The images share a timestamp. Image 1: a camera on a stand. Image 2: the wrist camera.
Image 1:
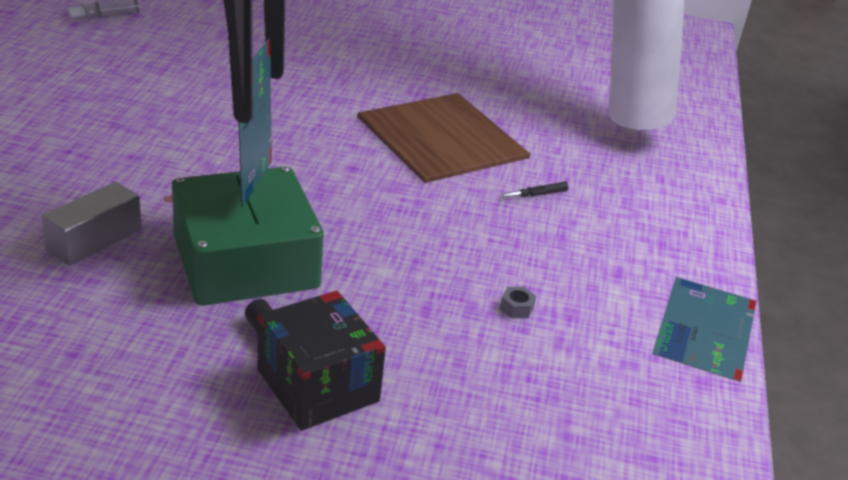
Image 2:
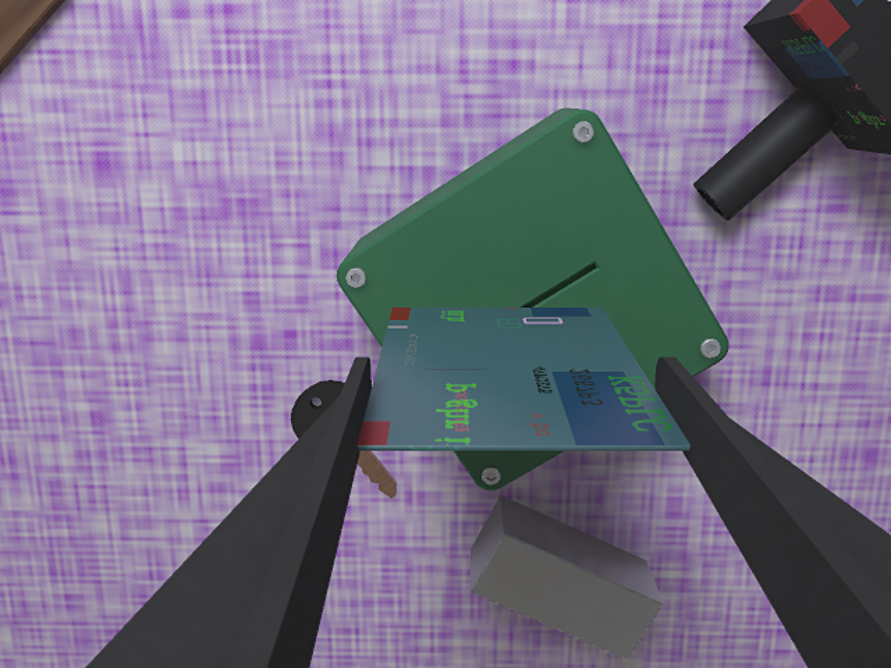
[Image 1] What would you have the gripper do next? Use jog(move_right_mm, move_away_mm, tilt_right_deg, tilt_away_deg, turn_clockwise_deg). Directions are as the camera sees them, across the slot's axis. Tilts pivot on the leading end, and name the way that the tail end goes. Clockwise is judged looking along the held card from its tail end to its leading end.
jog(-6.3, -1.6, 2, 0, -33)
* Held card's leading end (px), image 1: (257, 183)
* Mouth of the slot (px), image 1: (246, 199)
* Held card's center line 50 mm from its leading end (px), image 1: (255, 112)
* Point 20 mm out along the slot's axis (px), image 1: (246, 171)
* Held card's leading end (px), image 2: (497, 308)
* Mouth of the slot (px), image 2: (508, 319)
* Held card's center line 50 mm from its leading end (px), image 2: (509, 374)
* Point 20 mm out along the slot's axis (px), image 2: (512, 339)
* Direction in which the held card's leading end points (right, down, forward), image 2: [0.00, -0.29, 0.96]
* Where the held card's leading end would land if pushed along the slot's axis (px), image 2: (495, 299)
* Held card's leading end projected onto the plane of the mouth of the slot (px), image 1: (257, 197)
